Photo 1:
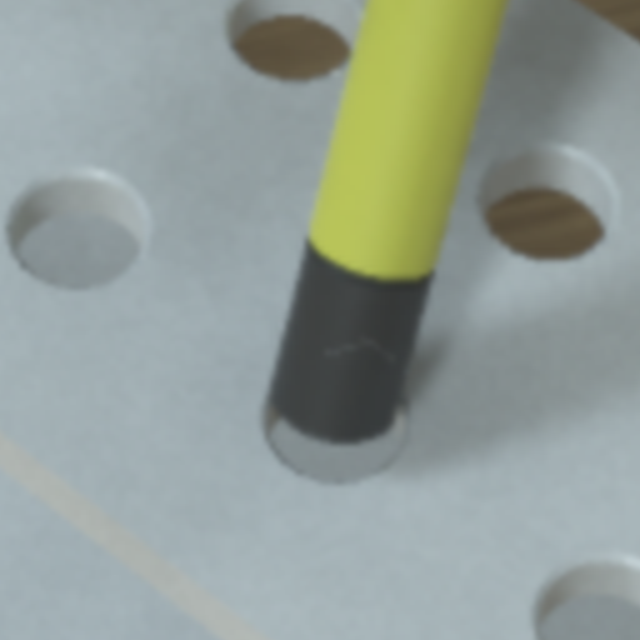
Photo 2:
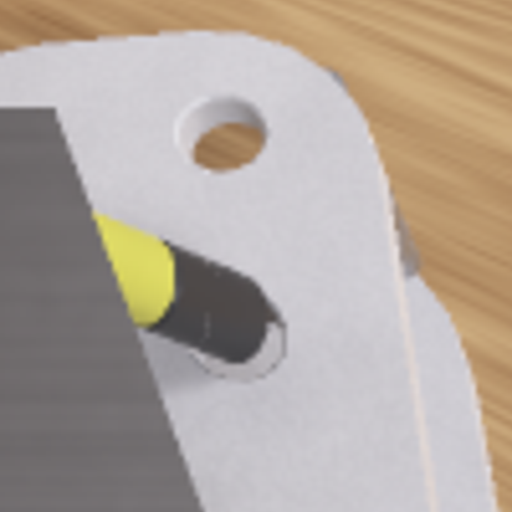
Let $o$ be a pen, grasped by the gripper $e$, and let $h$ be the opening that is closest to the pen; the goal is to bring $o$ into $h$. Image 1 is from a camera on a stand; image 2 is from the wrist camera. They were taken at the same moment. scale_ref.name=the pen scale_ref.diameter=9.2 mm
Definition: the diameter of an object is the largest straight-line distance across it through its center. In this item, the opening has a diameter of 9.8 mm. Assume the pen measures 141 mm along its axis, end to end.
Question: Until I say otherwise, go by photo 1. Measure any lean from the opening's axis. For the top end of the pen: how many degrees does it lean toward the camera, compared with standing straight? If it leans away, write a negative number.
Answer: -30°
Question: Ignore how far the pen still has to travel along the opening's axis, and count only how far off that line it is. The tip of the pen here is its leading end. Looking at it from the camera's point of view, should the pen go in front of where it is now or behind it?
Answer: behind
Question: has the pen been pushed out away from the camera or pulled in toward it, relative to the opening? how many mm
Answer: pulled in toward the camera, 1.2 mm
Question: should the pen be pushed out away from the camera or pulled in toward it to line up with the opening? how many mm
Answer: pushed out away from the camera, 1.2 mm
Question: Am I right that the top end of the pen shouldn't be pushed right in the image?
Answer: Yes
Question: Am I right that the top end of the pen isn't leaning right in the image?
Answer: No
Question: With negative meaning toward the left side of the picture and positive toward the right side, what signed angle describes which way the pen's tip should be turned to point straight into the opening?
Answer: +9°
